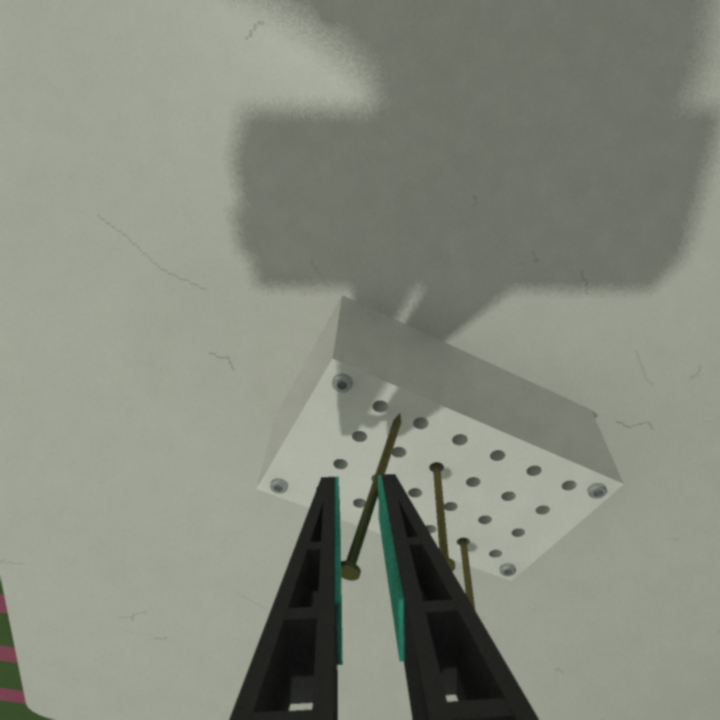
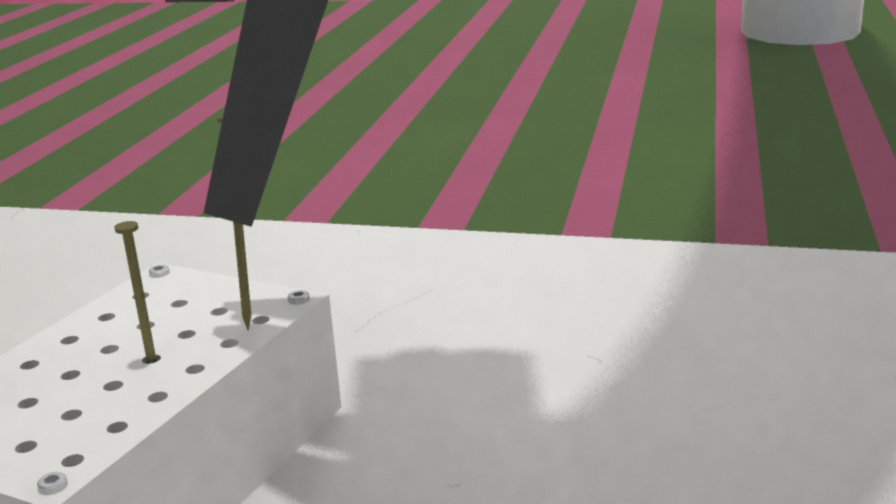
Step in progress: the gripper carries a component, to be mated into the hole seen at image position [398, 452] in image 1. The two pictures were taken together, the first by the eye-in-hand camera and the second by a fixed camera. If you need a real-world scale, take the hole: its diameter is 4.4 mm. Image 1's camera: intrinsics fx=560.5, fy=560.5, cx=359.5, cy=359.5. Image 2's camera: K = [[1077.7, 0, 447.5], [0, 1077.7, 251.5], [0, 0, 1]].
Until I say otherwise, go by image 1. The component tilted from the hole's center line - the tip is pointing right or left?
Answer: right

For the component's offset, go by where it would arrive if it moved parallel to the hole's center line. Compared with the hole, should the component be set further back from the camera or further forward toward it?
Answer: Further back

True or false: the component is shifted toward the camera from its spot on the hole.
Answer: True
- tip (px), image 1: [399, 413]
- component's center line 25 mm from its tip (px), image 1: [378, 480]
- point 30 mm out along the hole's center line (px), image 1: [399, 539]
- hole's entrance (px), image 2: [186, 334]
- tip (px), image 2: [248, 330]
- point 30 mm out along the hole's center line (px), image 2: [166, 218]
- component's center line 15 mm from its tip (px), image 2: [242, 269]
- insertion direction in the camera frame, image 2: [0.05, 0.91, 0.41]
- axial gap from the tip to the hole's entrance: 0 mm
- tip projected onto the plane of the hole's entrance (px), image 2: [248, 330]
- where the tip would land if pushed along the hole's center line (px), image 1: [399, 413]
